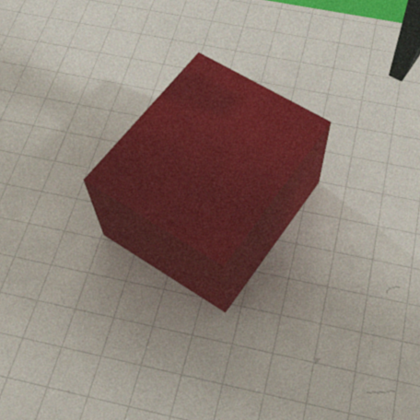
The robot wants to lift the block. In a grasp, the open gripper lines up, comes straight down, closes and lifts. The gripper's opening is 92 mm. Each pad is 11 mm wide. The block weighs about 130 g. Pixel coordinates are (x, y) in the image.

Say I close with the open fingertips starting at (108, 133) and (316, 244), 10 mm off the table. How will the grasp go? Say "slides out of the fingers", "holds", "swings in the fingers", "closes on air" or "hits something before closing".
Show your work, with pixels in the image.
Way in: clear.
The fingers overlap it by 30 mm from their tips.
Width at the pads: 55 mm
Once gripped, the pads press on it head-on.
Weight: about 130 g
Center of mass: (211, 181), 2 mm horizontally from the middle of where it's gripped
The pads can hold that.
Answer: holds
